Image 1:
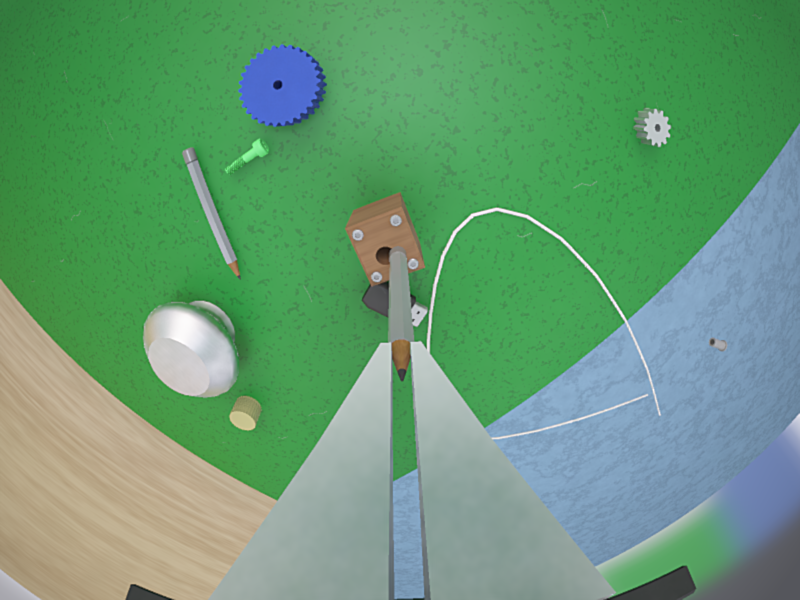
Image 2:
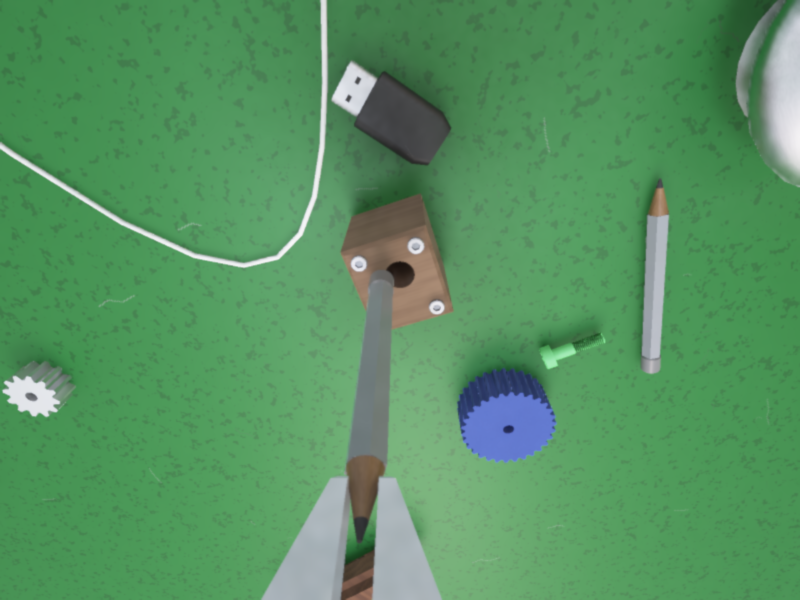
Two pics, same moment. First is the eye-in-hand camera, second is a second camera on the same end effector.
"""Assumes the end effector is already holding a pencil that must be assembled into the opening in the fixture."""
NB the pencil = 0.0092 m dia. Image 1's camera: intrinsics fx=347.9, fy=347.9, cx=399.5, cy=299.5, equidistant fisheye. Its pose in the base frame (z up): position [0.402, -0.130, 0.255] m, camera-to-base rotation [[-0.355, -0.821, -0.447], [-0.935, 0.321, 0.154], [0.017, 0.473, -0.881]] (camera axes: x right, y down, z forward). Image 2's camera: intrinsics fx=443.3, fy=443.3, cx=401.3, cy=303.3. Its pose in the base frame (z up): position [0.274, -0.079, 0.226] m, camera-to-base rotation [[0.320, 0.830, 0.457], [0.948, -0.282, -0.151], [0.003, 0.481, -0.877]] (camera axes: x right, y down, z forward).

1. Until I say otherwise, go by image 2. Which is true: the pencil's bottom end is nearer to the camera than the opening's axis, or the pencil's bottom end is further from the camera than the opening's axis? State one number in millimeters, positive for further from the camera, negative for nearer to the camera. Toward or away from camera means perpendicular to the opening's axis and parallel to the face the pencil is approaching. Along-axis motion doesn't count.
1.9
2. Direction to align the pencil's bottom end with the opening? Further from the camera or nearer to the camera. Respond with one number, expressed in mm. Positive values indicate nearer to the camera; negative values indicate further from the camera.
1.9
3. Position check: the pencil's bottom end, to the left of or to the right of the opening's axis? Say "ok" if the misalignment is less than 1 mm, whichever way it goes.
left
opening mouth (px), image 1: [385, 255]
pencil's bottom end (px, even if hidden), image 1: [397, 253]
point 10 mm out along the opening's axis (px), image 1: [385, 262]
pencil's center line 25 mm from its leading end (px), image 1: [398, 271]
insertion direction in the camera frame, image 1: [-0.02, -0.47, 0.88]
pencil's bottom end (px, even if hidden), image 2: [381, 279]
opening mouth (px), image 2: [400, 274]
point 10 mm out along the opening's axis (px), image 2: [399, 286]
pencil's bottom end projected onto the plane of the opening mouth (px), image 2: [381, 278]
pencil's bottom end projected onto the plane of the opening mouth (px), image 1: [397, 252]
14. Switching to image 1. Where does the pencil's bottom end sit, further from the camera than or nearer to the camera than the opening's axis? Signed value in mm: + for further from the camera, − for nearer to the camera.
-1.9
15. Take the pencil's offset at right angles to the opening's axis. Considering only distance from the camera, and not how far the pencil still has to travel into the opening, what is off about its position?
It is too close to the camera
